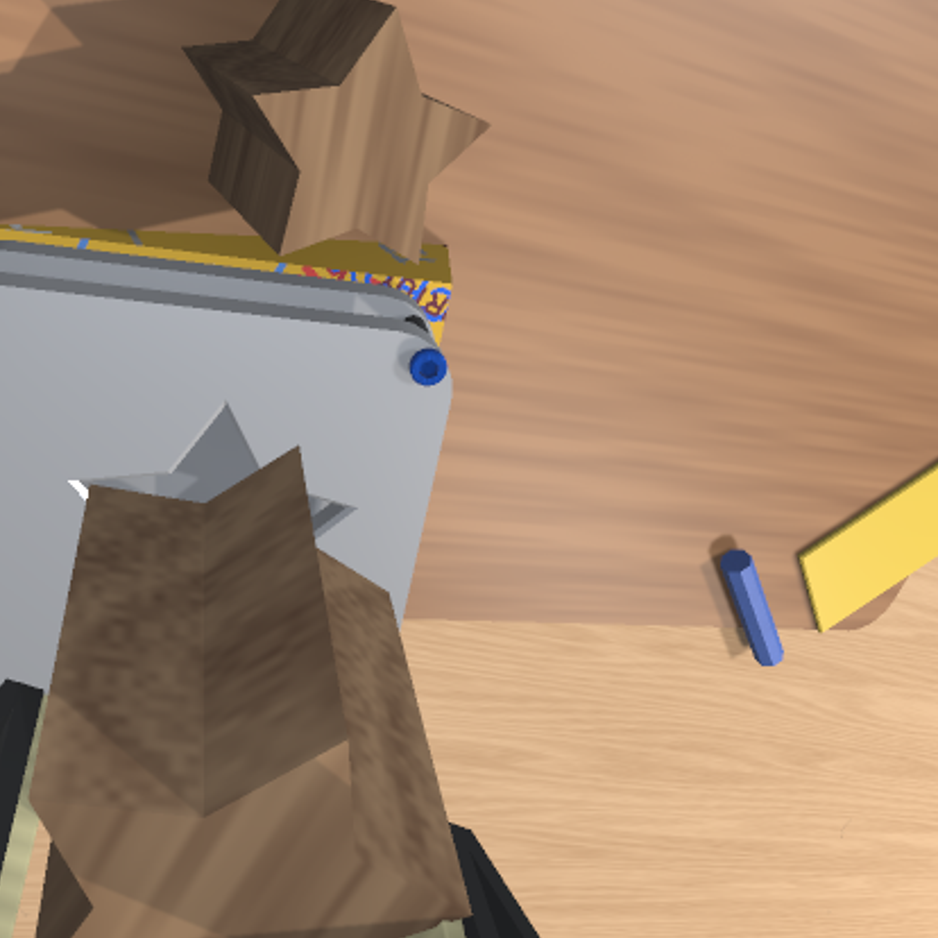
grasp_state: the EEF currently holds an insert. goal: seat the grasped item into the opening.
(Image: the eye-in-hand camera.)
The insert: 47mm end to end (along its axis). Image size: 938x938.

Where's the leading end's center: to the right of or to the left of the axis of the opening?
Right
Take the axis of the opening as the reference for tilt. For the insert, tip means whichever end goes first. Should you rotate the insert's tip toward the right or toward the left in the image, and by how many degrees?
Toward the right, 2°
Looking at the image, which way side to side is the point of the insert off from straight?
Left
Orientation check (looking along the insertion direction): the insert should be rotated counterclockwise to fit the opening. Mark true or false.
True
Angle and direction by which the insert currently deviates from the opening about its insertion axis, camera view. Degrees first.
19° clockwise
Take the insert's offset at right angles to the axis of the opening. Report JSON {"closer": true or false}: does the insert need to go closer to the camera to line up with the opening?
{"closer": false}
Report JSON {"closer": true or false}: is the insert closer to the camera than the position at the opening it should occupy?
{"closer": true}
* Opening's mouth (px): (211, 534)
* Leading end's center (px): (224, 580)
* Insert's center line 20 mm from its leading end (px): (227, 691)
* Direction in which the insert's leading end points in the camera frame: [-0.09, -0.51, 0.85]
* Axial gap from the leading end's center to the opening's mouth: 59.4 mm
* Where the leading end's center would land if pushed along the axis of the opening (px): (232, 386)
